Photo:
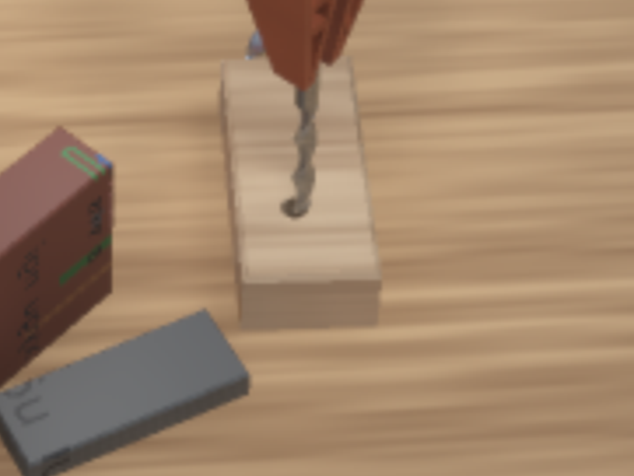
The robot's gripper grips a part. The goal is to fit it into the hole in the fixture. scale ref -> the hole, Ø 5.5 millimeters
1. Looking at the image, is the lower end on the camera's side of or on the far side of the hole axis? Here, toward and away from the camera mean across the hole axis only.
camera's side
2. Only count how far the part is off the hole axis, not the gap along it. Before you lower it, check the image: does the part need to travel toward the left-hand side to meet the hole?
Yes
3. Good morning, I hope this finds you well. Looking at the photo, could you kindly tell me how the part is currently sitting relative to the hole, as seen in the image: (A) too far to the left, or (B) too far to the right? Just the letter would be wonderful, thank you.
B
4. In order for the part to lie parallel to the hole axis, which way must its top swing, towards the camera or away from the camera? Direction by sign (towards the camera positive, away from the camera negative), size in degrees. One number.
-2
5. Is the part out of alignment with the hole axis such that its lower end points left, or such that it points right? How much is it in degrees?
1° right
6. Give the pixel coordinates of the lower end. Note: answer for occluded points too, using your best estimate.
(301,207)
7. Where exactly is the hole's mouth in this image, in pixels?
(294,207)
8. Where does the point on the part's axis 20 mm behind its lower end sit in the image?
(304,147)
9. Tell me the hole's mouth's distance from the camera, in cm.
69.6 cm
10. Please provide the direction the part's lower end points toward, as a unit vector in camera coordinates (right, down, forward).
[-0.01, 0.74, 0.67]
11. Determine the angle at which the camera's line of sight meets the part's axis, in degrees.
39
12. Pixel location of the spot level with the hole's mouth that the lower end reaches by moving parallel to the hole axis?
(301,214)
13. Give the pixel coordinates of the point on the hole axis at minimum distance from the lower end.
(295,200)
